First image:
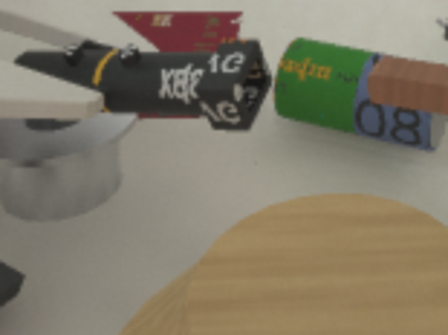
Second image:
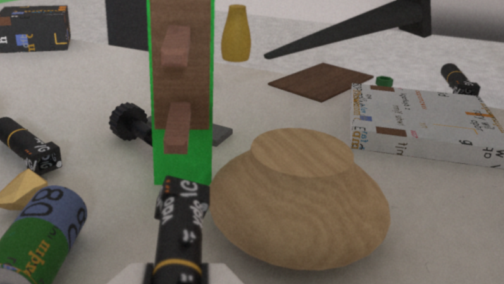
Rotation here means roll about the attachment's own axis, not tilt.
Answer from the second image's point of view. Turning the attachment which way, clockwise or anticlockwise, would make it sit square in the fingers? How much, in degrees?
Anticlockwise, 18°
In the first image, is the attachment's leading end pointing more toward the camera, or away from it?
Toward
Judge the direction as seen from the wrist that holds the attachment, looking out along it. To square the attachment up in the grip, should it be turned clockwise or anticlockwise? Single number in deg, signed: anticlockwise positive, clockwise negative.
18
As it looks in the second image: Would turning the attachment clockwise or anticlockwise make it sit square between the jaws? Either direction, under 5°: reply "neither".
Anticlockwise
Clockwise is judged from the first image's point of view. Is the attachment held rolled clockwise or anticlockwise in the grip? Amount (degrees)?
Anticlockwise, 18°
